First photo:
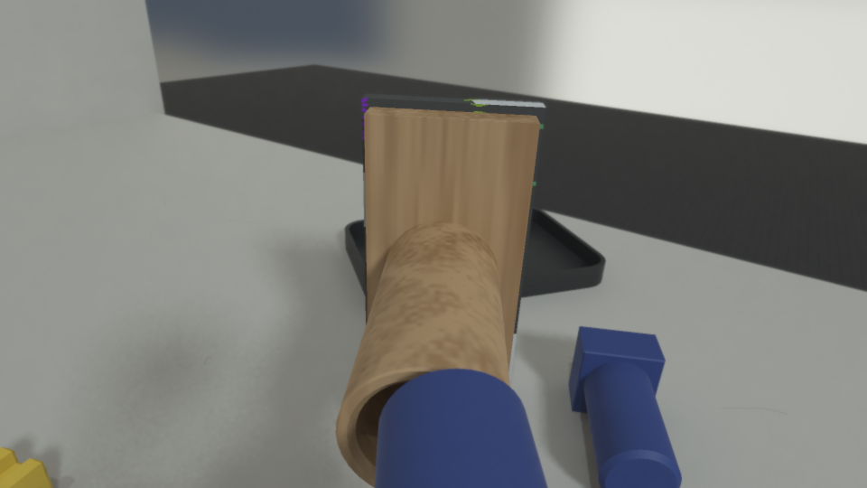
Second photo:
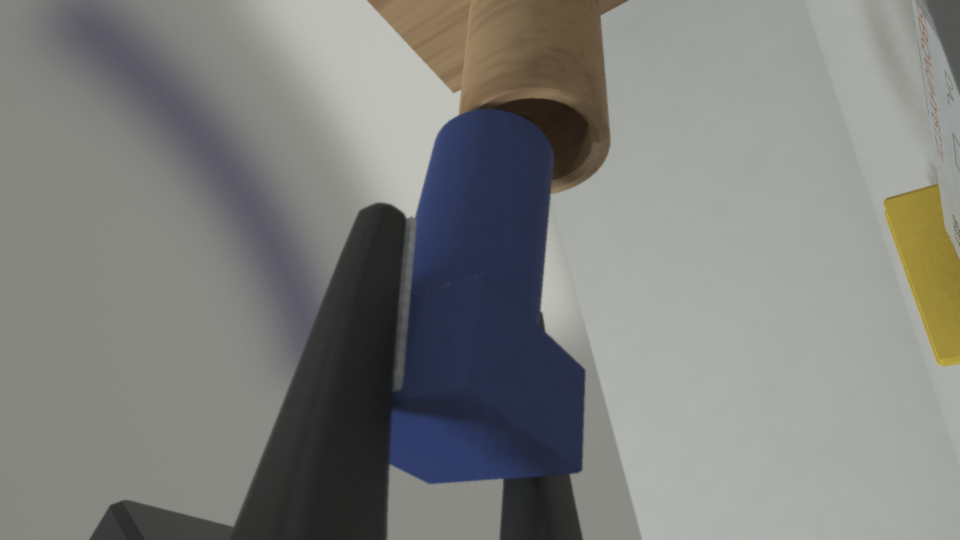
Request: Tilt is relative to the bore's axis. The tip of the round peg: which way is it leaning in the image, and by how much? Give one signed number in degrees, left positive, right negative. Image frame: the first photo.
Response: 6.1°

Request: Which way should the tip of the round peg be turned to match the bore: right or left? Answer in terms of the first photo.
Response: Right

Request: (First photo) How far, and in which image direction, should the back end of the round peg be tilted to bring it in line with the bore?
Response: 6.1° to the left

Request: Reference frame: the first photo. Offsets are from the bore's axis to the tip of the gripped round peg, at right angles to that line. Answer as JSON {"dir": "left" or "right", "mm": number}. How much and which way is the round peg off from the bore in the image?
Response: {"dir": "right", "mm": 4}

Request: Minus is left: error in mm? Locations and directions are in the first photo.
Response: 4 mm

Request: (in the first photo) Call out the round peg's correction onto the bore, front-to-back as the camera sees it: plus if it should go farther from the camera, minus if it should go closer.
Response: +6 mm

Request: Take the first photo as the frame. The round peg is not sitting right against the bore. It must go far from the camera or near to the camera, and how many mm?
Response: Far from the camera, by 6 mm.

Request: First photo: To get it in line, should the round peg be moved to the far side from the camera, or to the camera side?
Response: To the far side from the camera, 6 mm.
